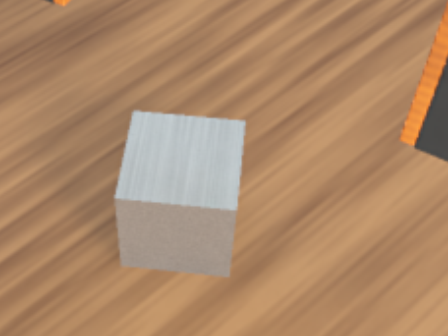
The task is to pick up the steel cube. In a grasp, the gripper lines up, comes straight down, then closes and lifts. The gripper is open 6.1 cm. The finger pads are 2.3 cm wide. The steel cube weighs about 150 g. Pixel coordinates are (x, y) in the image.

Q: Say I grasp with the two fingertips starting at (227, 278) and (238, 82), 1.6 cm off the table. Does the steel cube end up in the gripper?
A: Yes.
